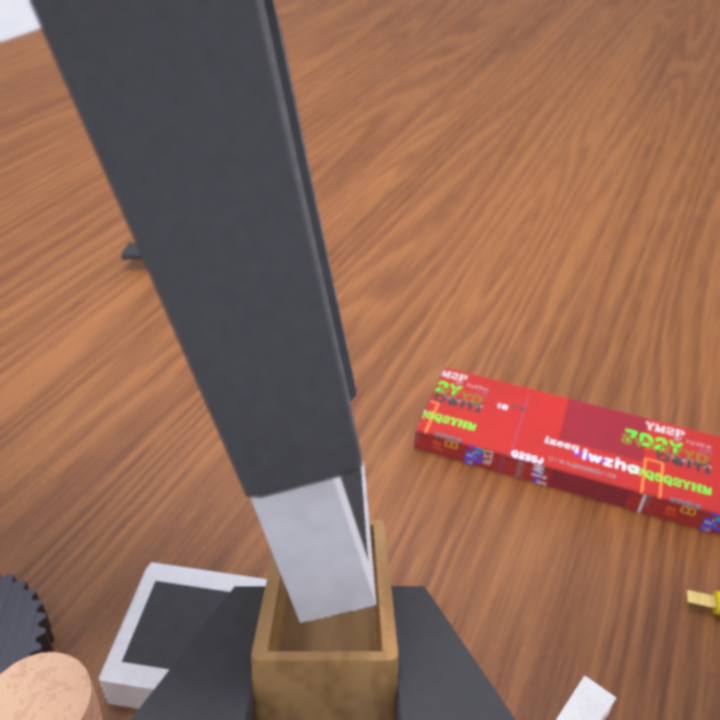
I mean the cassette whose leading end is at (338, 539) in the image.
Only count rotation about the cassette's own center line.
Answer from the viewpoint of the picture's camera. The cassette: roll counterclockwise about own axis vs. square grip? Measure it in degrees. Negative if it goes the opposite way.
-3
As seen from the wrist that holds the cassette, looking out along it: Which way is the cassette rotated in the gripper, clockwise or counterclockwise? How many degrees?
3 deg clockwise
